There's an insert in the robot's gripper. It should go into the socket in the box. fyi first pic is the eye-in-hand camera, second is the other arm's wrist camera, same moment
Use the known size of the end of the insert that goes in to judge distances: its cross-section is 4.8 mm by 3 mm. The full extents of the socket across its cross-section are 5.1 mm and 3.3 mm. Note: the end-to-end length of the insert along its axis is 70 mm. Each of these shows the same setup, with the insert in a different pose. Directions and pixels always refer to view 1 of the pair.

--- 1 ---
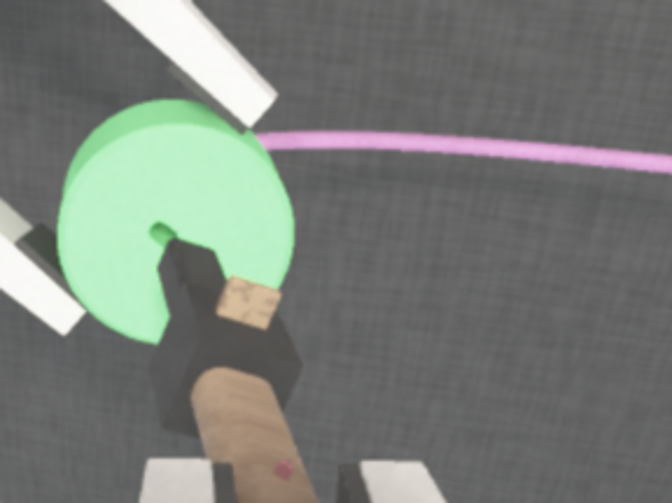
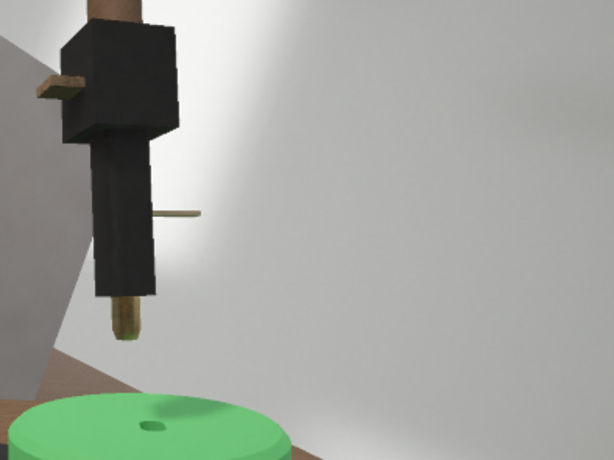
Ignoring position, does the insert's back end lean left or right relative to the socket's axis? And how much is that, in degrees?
right, 5°
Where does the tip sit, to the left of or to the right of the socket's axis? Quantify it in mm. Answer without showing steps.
right, 2 mm
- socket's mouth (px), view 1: [163, 235]

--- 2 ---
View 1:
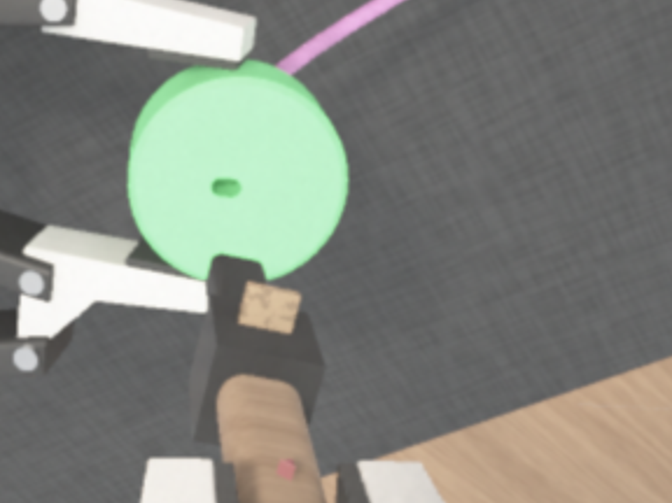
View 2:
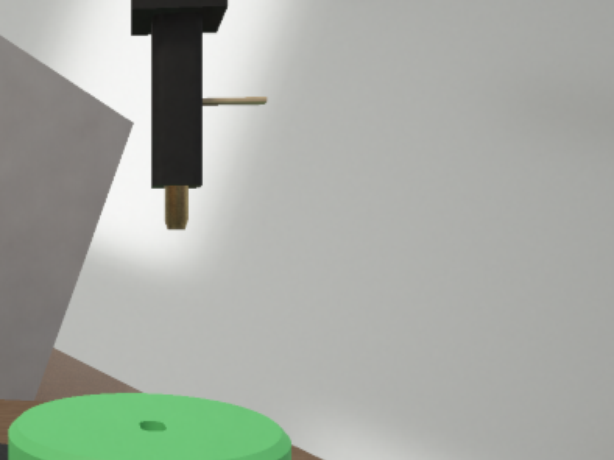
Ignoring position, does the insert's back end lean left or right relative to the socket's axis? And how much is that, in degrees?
0°
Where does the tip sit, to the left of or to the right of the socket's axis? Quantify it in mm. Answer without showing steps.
left, 1 mm
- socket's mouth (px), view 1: [226, 187]

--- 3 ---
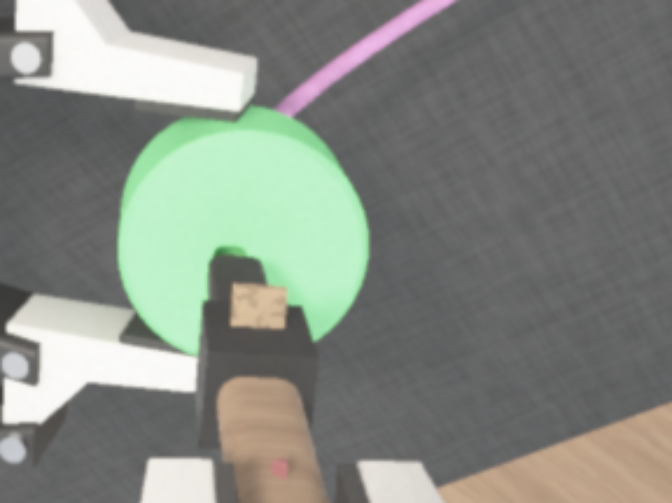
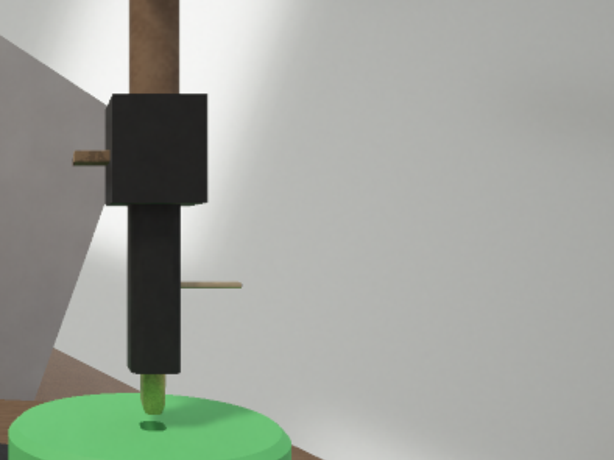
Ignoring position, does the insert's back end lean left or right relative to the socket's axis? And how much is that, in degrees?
0°
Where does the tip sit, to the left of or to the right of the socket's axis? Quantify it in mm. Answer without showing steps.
0 mm
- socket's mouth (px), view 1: [229, 256]

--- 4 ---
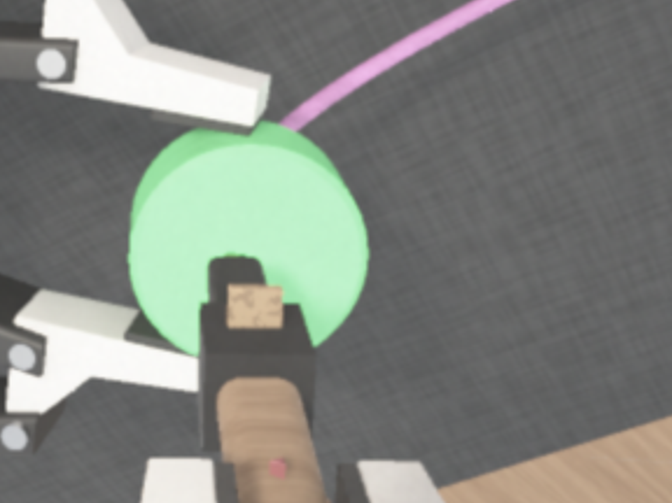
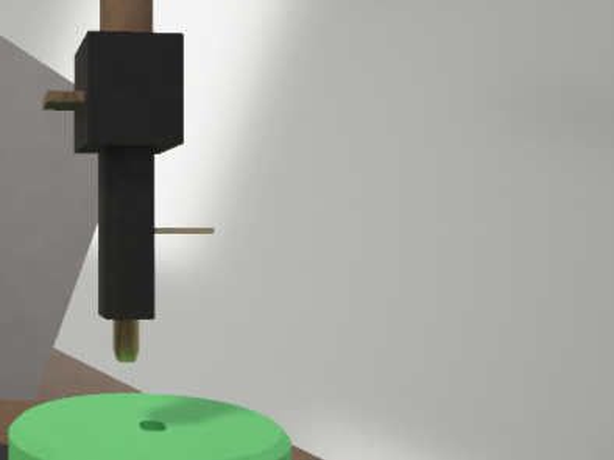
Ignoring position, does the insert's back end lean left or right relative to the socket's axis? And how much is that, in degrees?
0°
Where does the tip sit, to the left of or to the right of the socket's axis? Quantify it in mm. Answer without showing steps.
left, 1 mm
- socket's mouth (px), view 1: [235, 263]

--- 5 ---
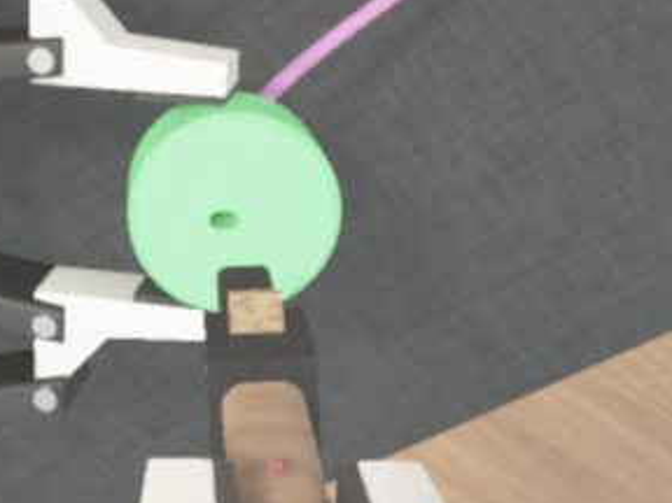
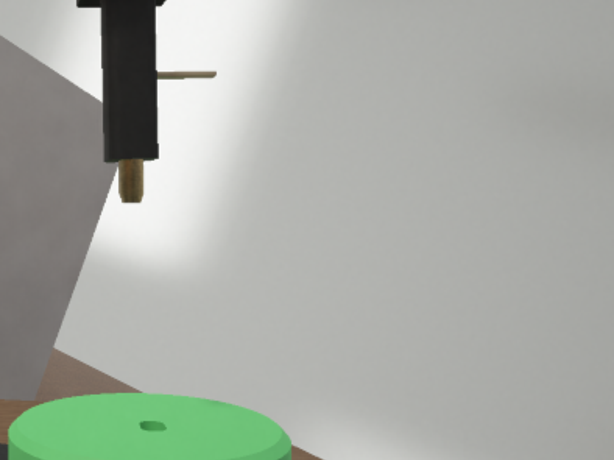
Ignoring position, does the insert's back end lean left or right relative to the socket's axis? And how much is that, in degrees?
left, 2°
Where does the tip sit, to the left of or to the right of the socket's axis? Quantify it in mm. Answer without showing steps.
right, 1 mm
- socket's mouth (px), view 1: [223, 220]
